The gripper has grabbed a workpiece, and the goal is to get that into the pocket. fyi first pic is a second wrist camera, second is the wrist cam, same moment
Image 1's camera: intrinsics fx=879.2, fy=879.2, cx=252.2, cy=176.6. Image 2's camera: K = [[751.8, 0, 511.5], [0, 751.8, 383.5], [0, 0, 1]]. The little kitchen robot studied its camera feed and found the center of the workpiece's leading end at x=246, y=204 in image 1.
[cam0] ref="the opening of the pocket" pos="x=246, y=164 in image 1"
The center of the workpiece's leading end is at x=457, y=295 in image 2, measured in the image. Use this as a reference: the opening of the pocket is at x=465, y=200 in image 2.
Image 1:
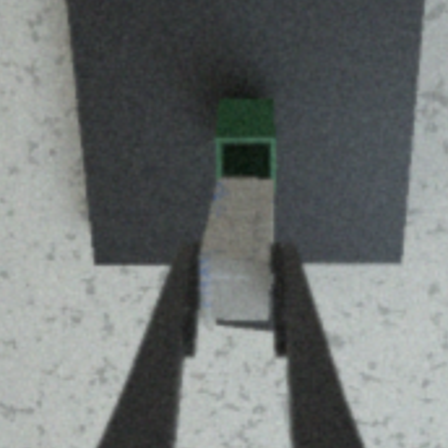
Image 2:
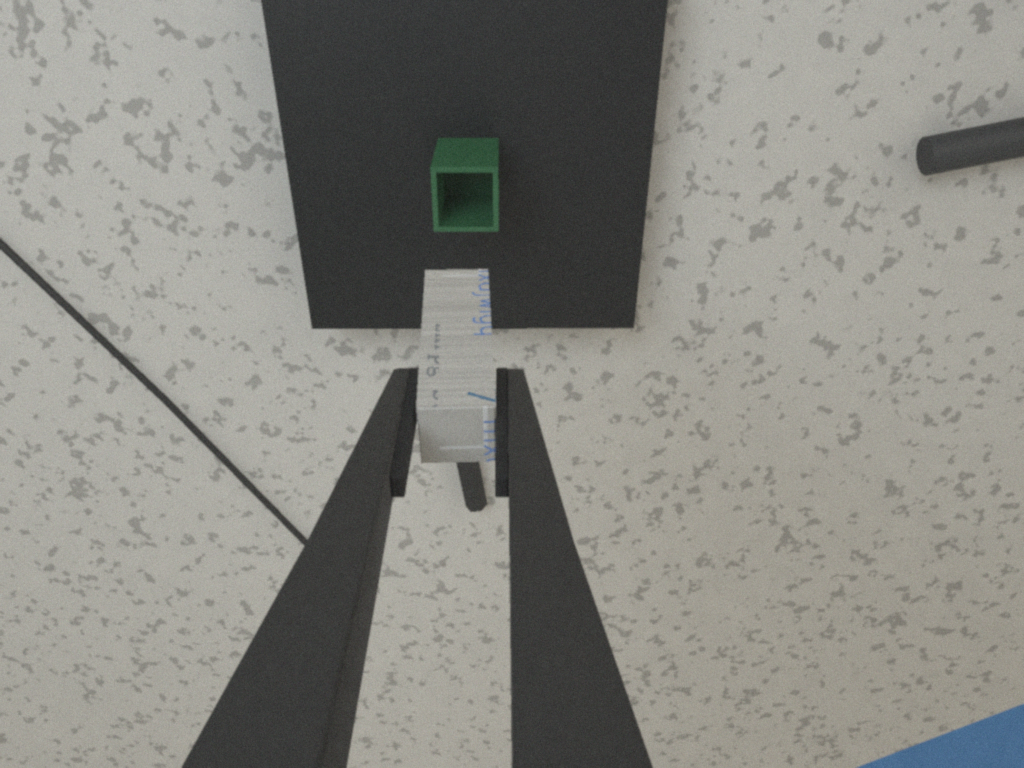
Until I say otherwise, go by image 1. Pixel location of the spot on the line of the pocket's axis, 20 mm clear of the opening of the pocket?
x=245, y=197
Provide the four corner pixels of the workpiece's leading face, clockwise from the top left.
x=217, y=177, x=274, y=178, x=273, y=230, x=218, y=229
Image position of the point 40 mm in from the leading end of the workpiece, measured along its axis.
x=236, y=274
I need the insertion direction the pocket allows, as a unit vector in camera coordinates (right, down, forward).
[0.00, -0.46, 0.89]
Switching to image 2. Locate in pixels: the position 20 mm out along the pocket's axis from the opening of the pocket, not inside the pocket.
x=461, y=226
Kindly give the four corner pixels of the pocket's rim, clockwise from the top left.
x=435, y=172, x=492, y=172, x=493, y=226, x=438, y=226
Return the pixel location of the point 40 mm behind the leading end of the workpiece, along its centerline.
x=457, y=411
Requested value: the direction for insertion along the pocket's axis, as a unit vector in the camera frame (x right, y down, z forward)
[-0.01, -0.53, 0.85]
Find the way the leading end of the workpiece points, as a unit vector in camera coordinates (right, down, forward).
[-0.05, -0.64, 0.77]
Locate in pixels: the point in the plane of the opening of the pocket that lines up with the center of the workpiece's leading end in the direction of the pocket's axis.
x=464, y=231
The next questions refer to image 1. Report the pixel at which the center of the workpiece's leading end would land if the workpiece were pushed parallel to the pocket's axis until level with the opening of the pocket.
x=246, y=137
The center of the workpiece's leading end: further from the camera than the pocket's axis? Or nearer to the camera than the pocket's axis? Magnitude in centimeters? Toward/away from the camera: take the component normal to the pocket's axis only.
nearer, 0.90 cm
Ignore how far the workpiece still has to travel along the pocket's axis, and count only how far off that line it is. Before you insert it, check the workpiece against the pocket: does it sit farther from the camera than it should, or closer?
Closer
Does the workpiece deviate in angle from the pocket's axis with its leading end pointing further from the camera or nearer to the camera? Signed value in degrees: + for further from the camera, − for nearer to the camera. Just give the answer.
7.6
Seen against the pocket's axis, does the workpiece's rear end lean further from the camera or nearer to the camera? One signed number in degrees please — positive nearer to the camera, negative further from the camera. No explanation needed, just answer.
7.6
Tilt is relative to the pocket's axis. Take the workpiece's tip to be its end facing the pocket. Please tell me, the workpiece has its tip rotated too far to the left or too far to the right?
Too far to the right.
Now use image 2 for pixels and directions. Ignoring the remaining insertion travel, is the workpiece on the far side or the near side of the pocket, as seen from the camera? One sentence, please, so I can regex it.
It is on the far side.
